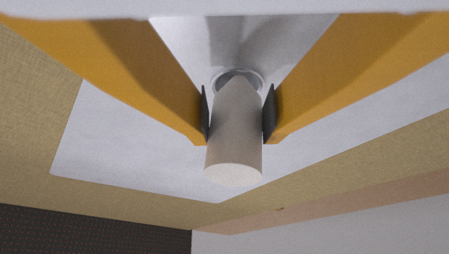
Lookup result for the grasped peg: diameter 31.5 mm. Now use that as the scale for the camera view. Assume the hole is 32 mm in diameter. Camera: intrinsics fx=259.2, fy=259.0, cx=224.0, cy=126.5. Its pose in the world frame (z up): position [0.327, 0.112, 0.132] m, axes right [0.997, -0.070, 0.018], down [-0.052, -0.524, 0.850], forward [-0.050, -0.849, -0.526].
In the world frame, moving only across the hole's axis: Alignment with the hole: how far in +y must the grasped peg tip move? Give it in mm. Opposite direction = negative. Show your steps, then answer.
Move right ≈ -1.5 mm, along [1.00, 0.01, 0.00]
Move away from the camera ≈ 8.0 mm, along [0.01, -1.00, 0.00]
y: -1.5 × 0.01 + 8.0 × -1.0 = -8.0 mm
Final answer: -8.0

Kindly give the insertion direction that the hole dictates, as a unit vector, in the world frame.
[0.00, 0.00, -1.00]

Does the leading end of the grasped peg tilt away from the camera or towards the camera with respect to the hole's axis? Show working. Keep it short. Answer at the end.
If it were straight, the grasped peg would be seen about 48° from end-on
It's seen about 46° from end-on
Its rear end leans 48 - 46 = 2° towards the camera, so its leading end points away from the camera
Final answer: Away

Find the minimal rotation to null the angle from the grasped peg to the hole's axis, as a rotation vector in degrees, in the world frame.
[2, 6, 0]

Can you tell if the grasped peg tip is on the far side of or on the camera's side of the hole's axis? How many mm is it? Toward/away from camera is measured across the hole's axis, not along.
8.0 mm to the camera's side

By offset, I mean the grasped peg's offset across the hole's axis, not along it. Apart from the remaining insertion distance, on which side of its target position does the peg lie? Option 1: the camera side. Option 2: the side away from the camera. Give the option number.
1

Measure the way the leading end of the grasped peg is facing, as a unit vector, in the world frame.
[0.10, -0.04, -0.99]
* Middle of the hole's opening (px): (237, 88)
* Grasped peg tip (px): (239, 81)
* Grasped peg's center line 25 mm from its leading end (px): (237, 110)
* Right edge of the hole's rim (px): (259, 86)
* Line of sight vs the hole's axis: 50 degrees
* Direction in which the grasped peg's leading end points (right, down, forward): [0.08, -0.83, 0.55]

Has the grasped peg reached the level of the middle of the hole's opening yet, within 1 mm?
Yes
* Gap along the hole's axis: 0.7 mm
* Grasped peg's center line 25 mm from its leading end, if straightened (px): (240, 111)
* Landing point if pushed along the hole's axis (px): (239, 80)
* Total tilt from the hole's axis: 6 degrees
